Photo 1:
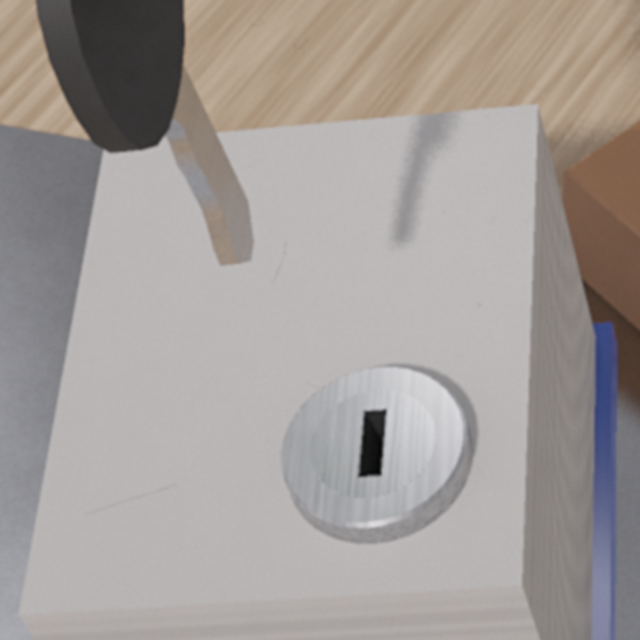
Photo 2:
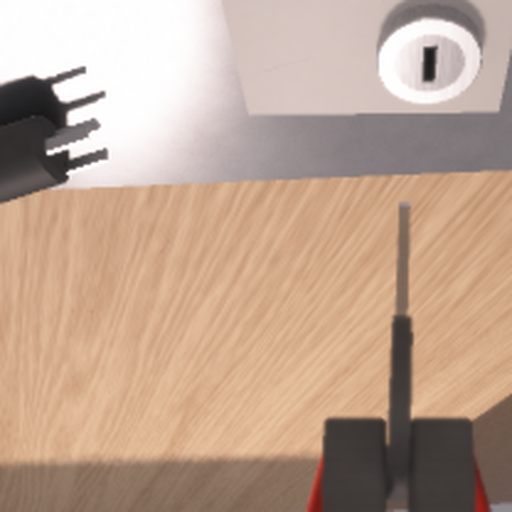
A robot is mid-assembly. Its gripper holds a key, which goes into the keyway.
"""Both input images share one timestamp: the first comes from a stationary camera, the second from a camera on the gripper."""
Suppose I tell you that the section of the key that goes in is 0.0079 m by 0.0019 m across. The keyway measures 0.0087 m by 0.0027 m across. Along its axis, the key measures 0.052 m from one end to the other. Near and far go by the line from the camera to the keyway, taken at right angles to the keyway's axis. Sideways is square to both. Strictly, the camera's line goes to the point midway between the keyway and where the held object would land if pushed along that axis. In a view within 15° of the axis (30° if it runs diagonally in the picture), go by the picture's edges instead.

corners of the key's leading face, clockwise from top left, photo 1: x=235, y=243, x=254, y=241, x=251, y=261, x=232, y=262
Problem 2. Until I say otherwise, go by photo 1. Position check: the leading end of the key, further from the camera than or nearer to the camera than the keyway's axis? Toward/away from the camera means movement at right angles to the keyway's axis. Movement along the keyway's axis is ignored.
further
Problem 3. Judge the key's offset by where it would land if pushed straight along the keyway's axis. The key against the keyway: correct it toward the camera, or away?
toward the camera
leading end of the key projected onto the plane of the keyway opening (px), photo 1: x=323, y=442
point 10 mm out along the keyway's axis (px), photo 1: x=352, y=391
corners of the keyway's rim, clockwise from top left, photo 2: x=423, y=46, x=437, y=45, x=434, y=81, x=421, y=82
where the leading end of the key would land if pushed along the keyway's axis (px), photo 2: x=401, y=62
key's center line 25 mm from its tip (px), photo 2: x=400, y=333
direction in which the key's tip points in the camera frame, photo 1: [0.21, 0.62, 0.76]
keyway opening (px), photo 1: x=372, y=443
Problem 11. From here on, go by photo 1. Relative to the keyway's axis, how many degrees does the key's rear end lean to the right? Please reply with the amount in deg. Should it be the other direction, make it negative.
-2
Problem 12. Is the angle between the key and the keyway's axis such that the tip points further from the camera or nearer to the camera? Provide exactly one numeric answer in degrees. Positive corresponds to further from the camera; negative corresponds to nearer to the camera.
-1
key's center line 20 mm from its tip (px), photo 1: x=179, y=120
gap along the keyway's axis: 34.2 mm
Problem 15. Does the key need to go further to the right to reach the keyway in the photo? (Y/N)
Y
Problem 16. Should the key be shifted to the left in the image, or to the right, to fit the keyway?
It should be shifted to the right.
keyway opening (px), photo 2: x=429, y=64
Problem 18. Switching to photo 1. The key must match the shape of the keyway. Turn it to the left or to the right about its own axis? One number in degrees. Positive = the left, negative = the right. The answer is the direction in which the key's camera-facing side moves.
-1
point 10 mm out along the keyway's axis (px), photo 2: x=431, y=103
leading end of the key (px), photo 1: x=243, y=252
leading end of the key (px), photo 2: x=404, y=206
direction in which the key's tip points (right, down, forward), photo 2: [0.04, -0.91, 0.40]
